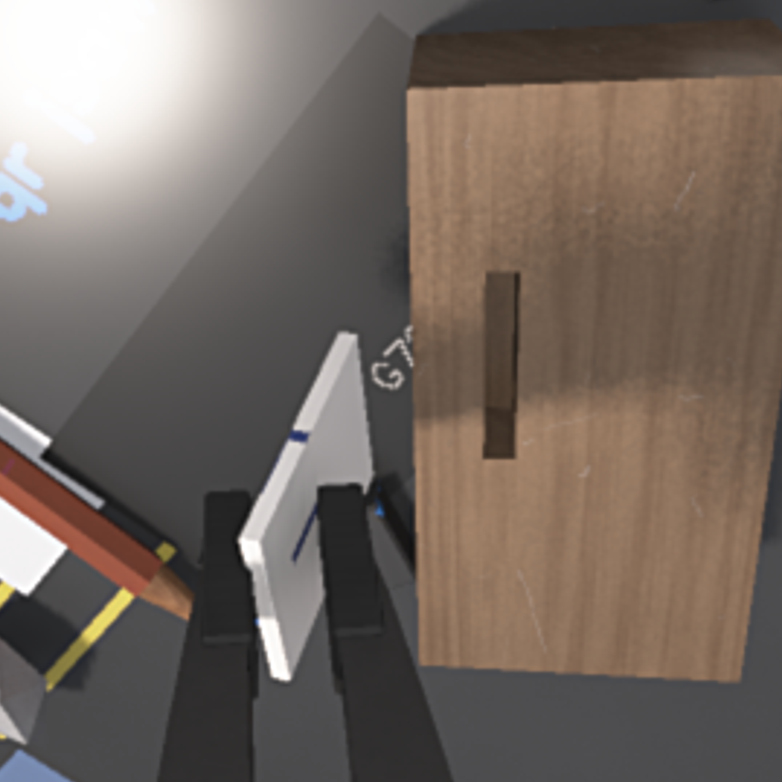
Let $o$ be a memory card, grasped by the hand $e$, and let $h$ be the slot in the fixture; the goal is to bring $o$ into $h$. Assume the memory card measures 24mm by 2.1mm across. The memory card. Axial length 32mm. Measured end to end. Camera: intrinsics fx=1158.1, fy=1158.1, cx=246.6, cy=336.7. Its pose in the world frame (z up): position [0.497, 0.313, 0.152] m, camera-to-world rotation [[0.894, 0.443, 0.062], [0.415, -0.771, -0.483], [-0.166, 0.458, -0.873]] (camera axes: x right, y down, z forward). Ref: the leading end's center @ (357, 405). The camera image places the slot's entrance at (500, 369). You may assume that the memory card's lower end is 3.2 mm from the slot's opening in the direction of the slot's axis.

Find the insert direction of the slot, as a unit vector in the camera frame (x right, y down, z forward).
[0.17, -0.46, 0.87]
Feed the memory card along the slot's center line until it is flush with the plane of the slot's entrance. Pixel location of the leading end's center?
(359, 392)
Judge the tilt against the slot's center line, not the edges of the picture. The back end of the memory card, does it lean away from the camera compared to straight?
Yes
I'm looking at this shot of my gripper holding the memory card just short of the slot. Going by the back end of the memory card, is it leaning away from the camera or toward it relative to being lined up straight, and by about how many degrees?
Away from the camera, 15°
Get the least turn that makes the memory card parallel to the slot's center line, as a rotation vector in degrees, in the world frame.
[-19, 5, 0]
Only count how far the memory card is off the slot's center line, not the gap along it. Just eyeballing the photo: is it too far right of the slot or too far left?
It's too far left.
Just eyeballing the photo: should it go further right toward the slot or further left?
It should go further right.
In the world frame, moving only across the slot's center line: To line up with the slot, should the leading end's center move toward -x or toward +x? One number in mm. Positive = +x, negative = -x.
+13
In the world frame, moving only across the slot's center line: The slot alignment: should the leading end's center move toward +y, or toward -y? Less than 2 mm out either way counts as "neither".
+y
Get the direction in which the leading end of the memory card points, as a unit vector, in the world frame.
[0.08, 0.33, -0.94]
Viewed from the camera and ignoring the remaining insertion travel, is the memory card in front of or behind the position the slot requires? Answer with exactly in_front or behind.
behind
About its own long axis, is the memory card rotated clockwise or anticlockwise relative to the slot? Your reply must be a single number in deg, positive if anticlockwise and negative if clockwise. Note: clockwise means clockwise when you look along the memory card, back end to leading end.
0
